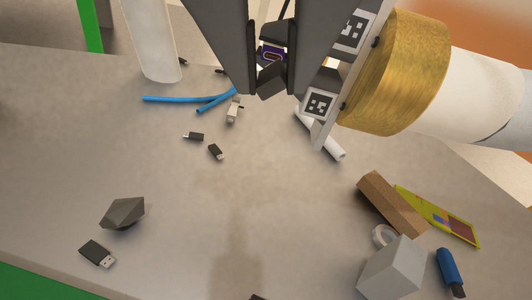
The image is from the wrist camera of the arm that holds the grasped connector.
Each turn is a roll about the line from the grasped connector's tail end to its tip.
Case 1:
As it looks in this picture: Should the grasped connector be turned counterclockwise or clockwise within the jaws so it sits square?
Clockwise
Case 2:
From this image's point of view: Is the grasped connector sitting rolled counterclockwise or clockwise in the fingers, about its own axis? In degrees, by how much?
Counterclockwise, 31°
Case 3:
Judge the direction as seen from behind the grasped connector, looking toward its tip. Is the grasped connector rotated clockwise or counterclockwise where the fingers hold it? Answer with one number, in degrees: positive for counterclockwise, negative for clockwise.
31
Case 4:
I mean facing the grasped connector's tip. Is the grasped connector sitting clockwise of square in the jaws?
Yes
